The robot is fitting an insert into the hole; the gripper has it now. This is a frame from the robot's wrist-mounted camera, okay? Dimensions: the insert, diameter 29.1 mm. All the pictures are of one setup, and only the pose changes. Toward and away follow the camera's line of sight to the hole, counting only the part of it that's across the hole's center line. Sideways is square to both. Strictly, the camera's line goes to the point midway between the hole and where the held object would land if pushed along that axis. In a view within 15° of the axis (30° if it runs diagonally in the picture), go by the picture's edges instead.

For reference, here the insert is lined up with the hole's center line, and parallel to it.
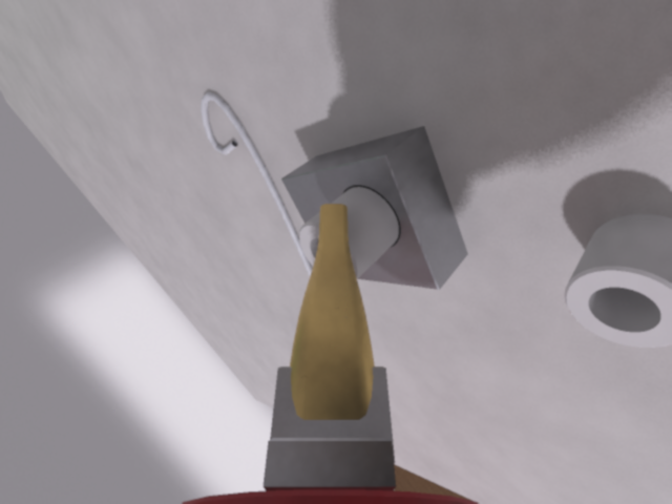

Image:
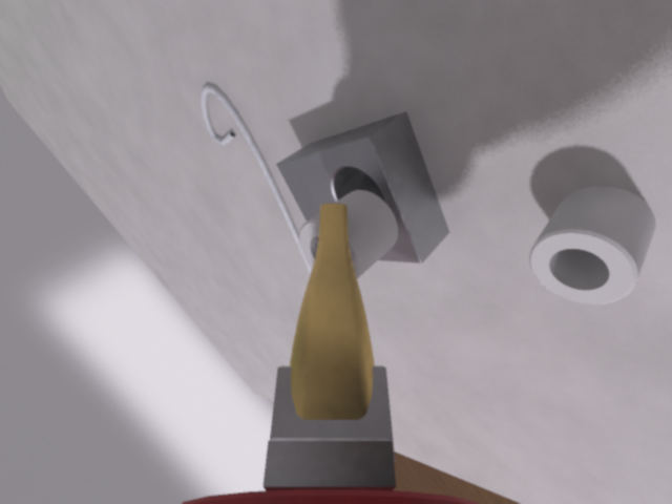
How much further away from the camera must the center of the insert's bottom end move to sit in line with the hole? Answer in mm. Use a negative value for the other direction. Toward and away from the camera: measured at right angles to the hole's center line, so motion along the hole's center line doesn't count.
7.4
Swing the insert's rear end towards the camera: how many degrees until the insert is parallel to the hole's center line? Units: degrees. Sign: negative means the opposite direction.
-5
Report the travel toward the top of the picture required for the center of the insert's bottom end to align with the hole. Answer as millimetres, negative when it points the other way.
11.2
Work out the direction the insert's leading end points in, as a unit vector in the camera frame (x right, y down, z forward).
[0.63, -0.50, 0.59]
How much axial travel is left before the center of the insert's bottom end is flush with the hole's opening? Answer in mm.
9.8 mm

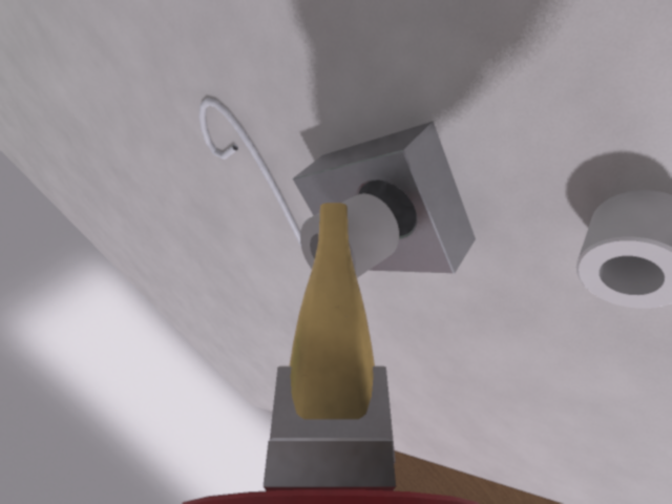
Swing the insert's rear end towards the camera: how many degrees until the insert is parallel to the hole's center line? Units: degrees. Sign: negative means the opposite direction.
-6
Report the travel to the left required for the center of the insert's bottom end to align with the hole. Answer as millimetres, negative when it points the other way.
0.1
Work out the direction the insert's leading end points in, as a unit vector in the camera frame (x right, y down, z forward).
[0.68, -0.40, 0.61]
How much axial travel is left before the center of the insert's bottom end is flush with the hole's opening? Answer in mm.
12.5 mm
